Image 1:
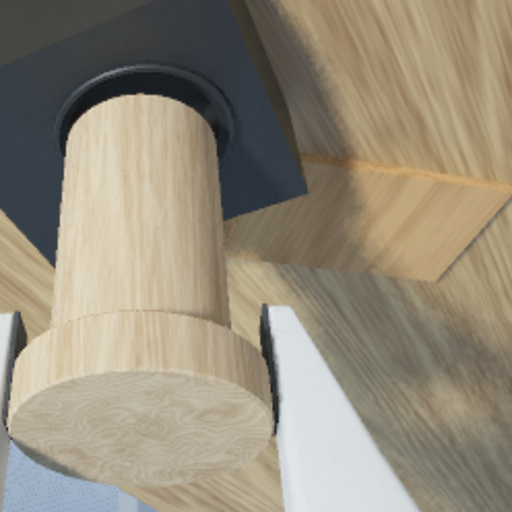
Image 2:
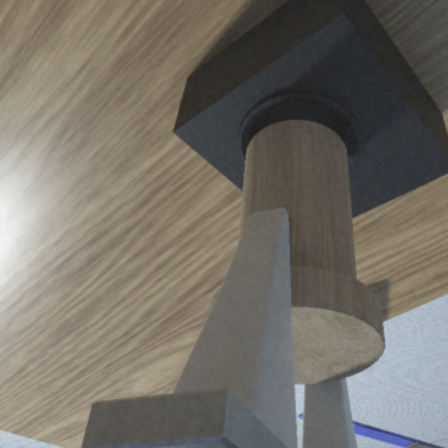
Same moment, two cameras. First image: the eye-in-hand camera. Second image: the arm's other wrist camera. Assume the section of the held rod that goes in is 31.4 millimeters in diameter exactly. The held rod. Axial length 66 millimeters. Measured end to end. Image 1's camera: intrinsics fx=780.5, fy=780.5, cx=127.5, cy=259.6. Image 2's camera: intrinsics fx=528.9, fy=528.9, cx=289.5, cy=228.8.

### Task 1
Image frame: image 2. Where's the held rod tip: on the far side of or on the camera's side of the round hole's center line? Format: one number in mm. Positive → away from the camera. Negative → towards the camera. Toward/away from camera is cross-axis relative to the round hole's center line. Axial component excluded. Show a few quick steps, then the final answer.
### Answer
Image 2: leading end at (296, 154), round hole at (299, 146)
Image 1: leading end at (141, 146), round hole at (144, 140)
Let g be the gap along the axis, d the offset away from image 2's camera, and s the offset to the right in image 2
s ≈ -0.7 mm
In image 2 it looks 2.5 mm out along the axis: 0.65 g + 0.76 d = 2.5
In image 1 it looks 1.2 mm out along the axis: 0.68 g - 0.21 d + 0.7 s = 1.2
Solving: g = 2.8 mm, d = 0.9 mm
So: 0.9
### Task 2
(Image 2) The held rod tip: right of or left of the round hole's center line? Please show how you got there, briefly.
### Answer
Leading end at (296, 154), round hole at (299, 146)
Gap along the axis ≈ 2.7 mm
Pushed straight in, it lands at (296, 148)
Its miss has a component of 2.2 px left
Scale that way ≈ 3.16 px/mm
Offset = 2.2 / 3.16 = 0.7 mm
So: Left
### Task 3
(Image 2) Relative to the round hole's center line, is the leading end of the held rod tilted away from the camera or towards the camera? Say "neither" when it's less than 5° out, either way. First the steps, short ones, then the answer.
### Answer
If it were straight, the held rod would be seen about 41° from end-on
It's seen about 44° from end-on
Its rear end leans 44 - 41 = 3° away from the camera, so its leading end points towards the camera
So: neither
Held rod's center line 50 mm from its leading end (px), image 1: (140, 349)
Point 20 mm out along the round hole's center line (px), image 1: (149, 210)
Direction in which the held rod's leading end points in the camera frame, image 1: [0.01, -0.79, 0.62]
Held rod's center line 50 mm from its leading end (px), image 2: (295, 291)
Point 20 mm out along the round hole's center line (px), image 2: (298, 191)
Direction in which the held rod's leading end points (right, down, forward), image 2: [0.01, -0.79, 0.62]
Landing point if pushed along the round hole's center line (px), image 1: (140, 137)
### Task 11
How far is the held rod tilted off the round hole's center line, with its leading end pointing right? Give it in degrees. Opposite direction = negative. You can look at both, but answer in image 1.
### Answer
3
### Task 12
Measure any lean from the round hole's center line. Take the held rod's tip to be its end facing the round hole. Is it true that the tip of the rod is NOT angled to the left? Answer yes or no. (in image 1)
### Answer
yes
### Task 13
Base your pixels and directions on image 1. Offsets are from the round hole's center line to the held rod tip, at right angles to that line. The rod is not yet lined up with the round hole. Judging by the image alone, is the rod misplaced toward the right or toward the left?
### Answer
Toward the left
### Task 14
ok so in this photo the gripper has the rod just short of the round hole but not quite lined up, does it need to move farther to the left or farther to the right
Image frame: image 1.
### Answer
farther to the right
